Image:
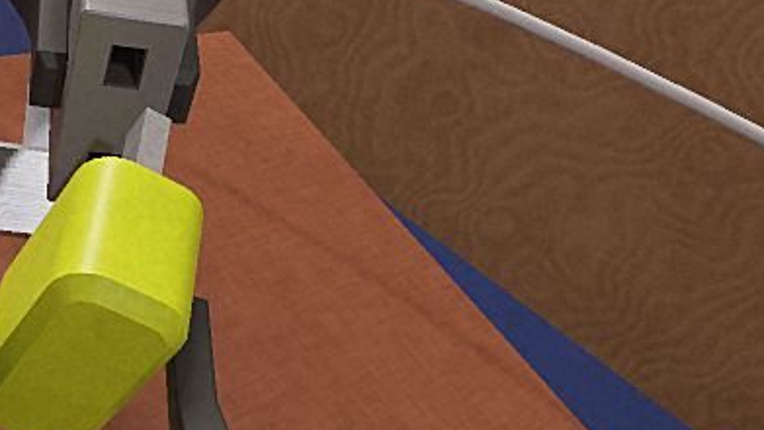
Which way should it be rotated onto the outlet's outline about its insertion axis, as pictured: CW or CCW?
CCW

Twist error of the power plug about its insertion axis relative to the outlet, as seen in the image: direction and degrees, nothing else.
clockwise 17.3°

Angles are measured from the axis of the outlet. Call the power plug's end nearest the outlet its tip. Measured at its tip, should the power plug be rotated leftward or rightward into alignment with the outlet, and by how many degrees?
Leftward, 9.3°

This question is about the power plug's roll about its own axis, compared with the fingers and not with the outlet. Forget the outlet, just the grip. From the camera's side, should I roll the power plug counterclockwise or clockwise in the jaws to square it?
counterclockwise

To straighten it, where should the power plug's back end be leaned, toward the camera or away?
It should be leaned away from the camera.

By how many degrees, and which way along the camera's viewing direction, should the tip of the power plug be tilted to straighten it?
1.9° toward the camera
